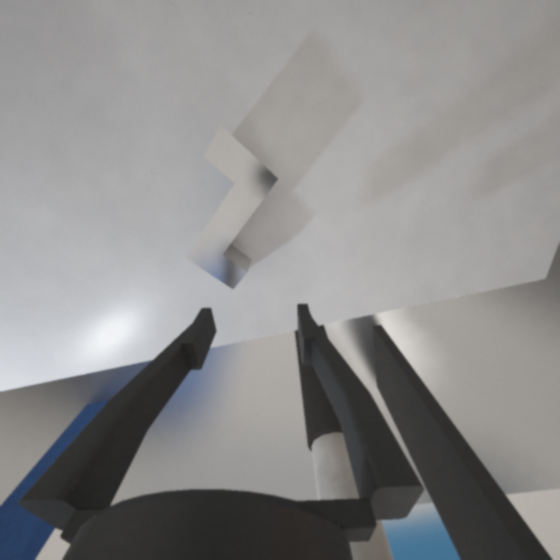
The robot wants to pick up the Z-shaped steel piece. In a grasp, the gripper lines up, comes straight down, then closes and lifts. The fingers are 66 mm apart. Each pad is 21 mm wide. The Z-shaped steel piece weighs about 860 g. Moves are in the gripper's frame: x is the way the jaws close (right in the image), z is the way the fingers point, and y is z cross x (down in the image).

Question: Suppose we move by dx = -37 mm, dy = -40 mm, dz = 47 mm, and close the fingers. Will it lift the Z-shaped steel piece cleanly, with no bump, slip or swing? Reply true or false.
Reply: true
